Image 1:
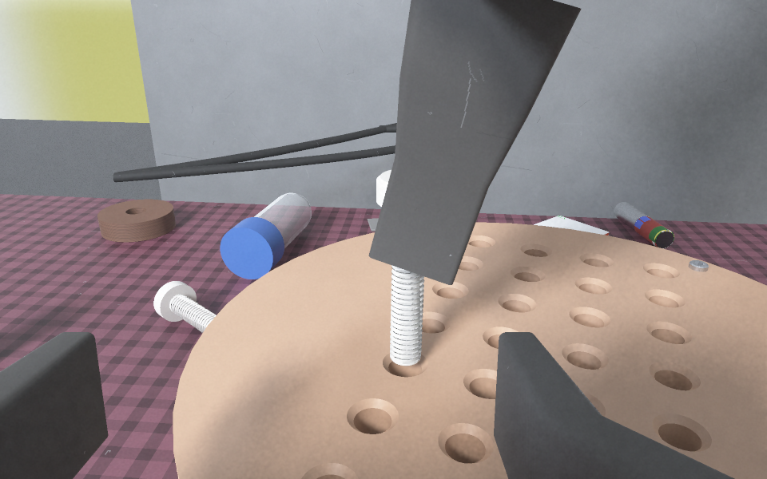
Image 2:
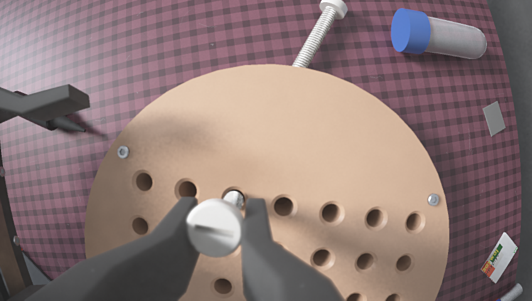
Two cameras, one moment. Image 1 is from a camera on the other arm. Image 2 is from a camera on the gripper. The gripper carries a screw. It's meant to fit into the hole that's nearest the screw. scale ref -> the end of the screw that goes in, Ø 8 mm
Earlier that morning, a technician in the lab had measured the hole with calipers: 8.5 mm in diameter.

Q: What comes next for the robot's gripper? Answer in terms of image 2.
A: It's lined up and straight, so slide it straight in.
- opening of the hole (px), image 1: (405, 362)
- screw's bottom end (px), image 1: (405, 357)
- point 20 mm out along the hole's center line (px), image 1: (407, 293)
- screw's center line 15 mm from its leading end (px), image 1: (407, 305)
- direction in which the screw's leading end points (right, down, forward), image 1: [-0.01, 0.92, 0.40]
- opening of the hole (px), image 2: (234, 199)
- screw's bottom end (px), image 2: (234, 200)
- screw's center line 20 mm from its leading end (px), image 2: (227, 209)
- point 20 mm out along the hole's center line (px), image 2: (228, 208)
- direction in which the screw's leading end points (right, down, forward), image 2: [0.00, 0.00, 1.00]
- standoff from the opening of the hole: 2 mm
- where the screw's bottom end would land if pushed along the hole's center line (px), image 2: (234, 199)
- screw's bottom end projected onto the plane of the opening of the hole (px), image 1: (405, 363)
